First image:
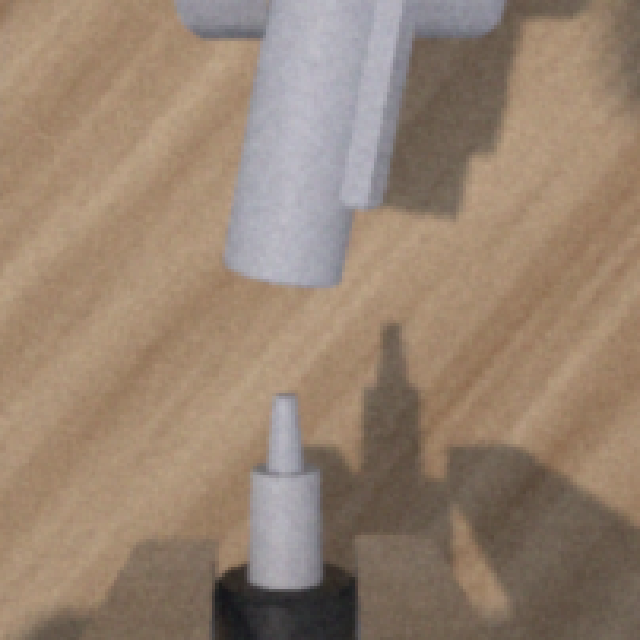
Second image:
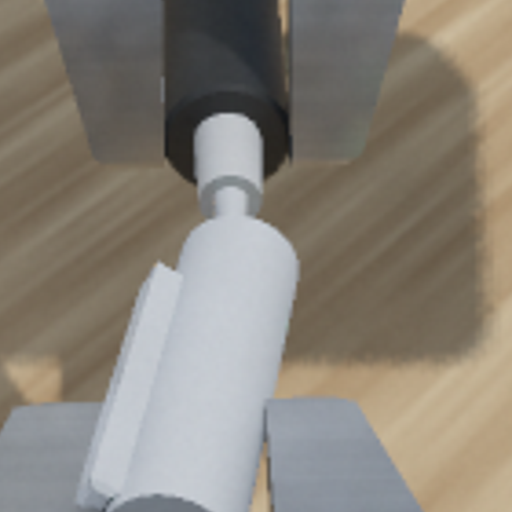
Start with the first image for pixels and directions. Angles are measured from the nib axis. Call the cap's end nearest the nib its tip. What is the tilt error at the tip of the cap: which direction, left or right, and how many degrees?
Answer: Left, 10°
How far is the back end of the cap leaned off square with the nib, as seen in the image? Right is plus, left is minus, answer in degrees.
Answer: 10°
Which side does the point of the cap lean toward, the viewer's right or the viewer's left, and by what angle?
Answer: The viewer's left, 10°
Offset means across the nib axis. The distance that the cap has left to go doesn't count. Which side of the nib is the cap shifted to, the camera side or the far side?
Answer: The camera side, 7.0 mm.
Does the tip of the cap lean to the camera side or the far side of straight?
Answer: It leans to the far side, by 3°.
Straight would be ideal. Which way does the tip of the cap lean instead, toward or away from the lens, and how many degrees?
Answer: Away from the lens, 3°
